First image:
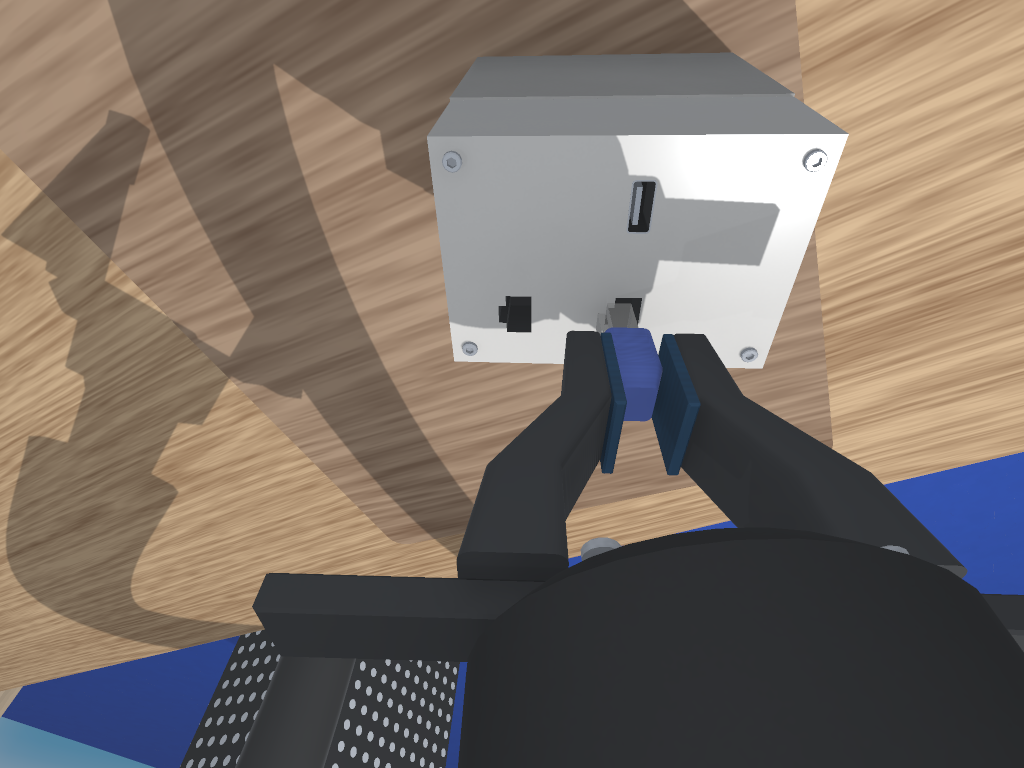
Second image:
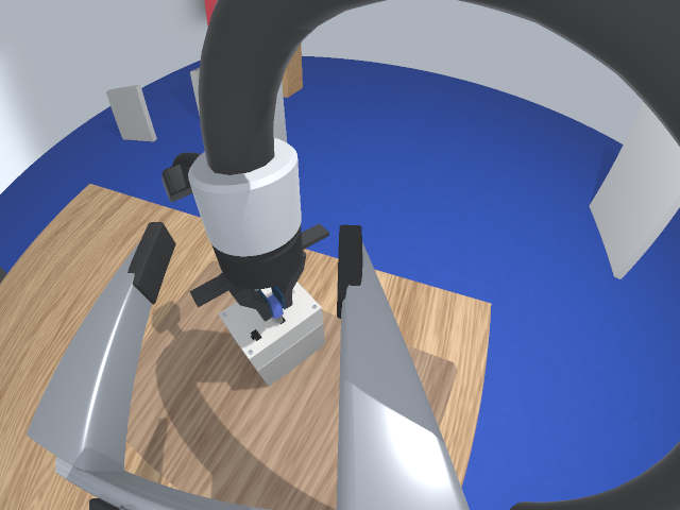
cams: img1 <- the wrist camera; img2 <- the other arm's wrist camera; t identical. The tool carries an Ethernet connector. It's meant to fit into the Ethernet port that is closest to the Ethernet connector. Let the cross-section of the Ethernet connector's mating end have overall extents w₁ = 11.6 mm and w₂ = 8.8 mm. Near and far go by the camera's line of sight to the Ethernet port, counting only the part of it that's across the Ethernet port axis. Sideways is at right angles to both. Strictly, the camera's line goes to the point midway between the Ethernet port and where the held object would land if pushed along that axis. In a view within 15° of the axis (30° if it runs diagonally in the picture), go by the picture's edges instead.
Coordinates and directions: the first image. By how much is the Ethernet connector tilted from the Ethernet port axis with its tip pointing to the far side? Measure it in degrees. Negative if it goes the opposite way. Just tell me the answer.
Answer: 1
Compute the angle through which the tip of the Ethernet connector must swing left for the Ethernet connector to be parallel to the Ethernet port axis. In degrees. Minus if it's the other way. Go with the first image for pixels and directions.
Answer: -3
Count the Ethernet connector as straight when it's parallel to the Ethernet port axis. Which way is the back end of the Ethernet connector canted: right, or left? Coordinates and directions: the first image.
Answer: It's canted right.
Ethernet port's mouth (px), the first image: [626, 316]
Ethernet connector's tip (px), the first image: [616, 320]
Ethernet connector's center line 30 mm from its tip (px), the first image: [632, 387]
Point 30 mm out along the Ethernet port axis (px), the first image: [638, 384]
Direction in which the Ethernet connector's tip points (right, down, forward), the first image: [0.02, -0.62, 0.78]
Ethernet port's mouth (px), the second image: [280, 318]
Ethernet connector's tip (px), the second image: [277, 319]
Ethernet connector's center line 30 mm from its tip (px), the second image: [273, 303]
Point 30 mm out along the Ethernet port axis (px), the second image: [275, 304]
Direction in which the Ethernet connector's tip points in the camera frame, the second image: [-0.03, 0.69, 0.72]
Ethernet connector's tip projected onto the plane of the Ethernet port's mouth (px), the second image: [277, 320]
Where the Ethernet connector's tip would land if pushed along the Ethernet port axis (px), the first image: [615, 316]
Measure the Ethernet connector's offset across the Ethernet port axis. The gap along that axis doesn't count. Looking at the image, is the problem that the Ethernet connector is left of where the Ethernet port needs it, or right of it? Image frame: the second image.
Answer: It's left of it.
